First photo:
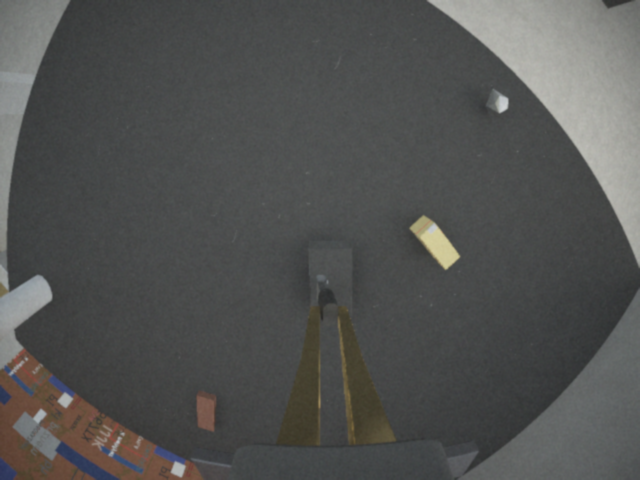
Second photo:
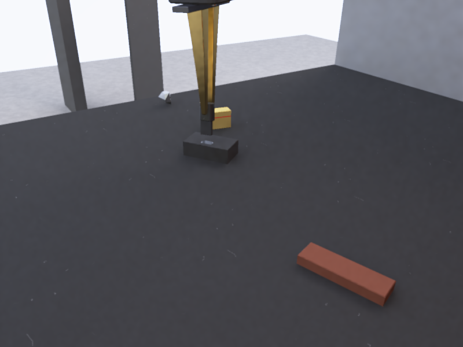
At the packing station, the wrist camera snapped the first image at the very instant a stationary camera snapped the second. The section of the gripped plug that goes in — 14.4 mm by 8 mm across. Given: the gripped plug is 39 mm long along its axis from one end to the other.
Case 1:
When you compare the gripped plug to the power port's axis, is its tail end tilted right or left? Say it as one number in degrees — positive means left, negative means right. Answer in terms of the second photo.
-1

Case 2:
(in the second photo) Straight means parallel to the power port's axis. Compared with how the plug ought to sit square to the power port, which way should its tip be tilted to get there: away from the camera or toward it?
Away from the camera
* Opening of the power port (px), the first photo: (322, 283)
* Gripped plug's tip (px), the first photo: (322, 289)
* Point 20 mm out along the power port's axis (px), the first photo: (322, 295)
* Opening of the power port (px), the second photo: (207, 142)
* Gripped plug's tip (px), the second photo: (207, 134)
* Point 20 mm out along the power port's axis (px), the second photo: (207, 127)
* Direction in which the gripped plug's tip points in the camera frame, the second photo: [-0.02, 0.94, 0.35]
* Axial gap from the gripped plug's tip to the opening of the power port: 11.0 mm
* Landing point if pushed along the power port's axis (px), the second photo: (207, 142)
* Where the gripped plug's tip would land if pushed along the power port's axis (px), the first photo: (322, 283)

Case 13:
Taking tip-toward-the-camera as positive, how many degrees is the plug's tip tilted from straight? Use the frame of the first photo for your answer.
-3 degrees

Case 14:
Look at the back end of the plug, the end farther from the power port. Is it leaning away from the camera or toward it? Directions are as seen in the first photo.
Toward it
